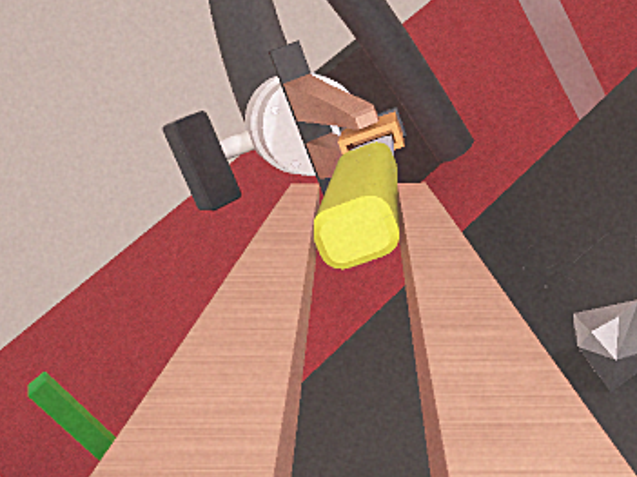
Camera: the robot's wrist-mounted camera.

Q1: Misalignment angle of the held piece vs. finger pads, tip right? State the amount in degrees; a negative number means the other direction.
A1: 3
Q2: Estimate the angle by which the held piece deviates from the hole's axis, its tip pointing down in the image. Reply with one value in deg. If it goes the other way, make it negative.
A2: 1
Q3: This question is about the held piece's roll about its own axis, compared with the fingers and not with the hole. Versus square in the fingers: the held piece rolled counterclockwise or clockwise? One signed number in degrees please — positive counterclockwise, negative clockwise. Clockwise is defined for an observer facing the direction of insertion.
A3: 21
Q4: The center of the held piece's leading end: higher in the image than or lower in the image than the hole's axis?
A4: higher
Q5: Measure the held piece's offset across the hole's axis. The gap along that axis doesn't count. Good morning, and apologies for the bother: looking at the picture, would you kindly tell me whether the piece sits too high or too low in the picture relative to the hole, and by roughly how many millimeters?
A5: Too high, by 4.8 mm
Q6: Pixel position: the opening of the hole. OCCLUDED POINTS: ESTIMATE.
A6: (371, 143)
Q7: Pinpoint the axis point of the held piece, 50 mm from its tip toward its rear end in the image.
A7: (367, 169)
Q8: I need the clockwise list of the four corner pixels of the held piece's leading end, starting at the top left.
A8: (357, 146), (384, 136), (385, 139), (358, 149)
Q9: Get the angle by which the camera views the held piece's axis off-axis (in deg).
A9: 9 degrees
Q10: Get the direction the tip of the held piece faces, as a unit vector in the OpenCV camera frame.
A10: [0.06, -0.26, 0.96]
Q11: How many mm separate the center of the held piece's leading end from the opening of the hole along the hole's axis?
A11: Unclear when looking along the axis: probably 15 to 45 mm. A look from the side would settle it.
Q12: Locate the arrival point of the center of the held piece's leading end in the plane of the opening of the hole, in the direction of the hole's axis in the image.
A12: (373, 132)
